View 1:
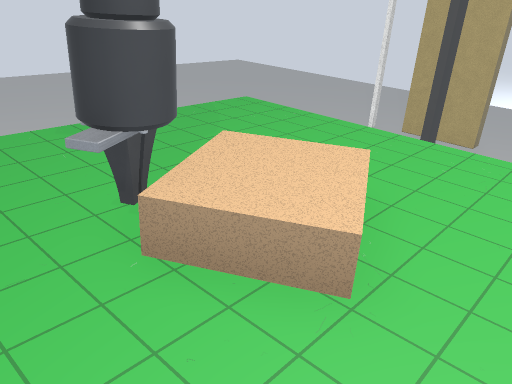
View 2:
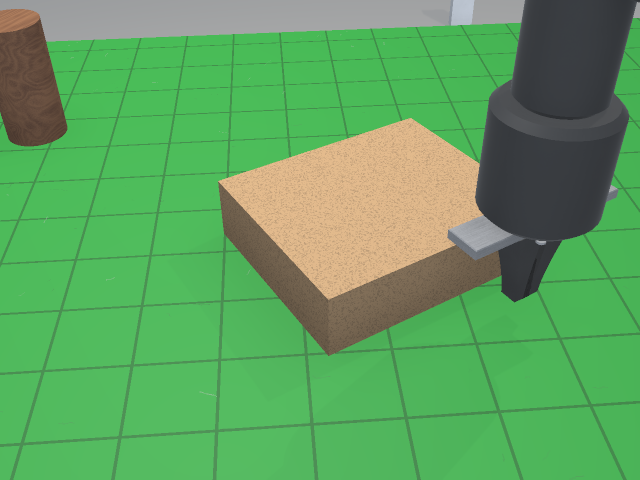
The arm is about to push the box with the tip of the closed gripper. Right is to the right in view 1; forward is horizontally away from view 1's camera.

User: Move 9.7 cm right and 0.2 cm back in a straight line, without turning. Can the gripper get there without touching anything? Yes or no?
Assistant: No
